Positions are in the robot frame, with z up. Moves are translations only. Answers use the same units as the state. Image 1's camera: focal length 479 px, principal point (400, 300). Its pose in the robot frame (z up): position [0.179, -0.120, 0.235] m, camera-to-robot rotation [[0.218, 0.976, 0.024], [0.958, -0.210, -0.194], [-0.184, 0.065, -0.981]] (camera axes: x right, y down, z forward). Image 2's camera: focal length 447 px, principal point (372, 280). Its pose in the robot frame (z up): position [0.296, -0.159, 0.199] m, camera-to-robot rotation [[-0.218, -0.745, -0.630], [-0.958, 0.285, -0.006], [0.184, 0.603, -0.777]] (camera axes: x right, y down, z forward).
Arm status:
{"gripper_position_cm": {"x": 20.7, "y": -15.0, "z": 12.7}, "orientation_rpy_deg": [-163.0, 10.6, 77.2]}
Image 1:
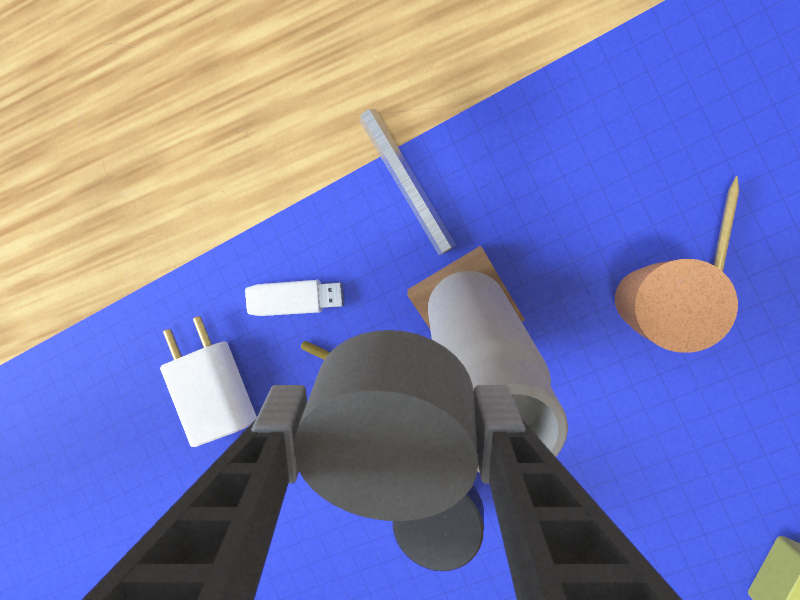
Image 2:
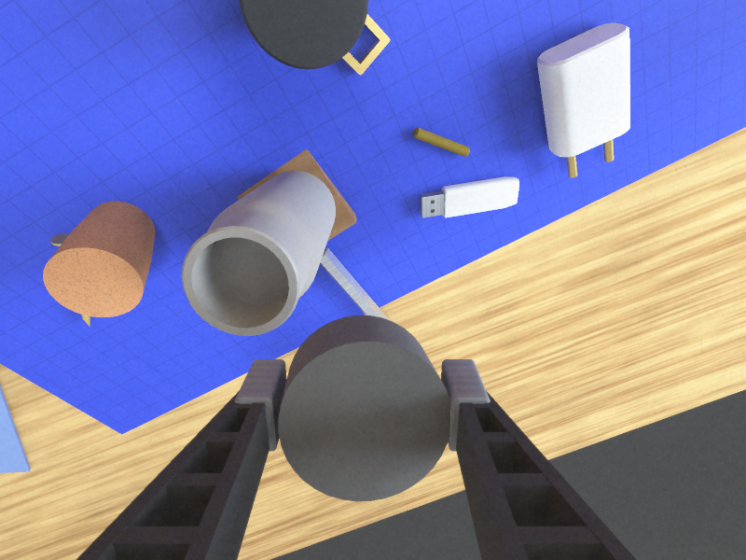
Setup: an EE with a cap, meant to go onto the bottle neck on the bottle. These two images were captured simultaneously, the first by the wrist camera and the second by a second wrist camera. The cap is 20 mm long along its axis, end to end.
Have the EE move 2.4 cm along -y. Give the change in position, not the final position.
{"x": 0.0, "y": -2.4, "z": 0.0}
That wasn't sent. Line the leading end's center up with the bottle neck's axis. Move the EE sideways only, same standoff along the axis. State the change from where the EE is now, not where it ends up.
{"x": 2.8, "y": 2.6, "z": -1.2}
